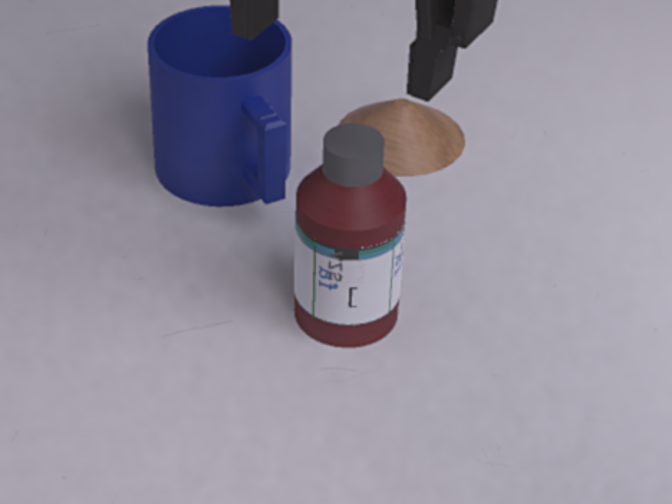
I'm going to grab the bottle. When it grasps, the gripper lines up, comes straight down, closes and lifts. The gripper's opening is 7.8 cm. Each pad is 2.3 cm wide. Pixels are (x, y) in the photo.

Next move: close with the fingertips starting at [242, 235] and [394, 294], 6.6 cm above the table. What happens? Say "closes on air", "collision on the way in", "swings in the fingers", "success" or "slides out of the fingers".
closes on air
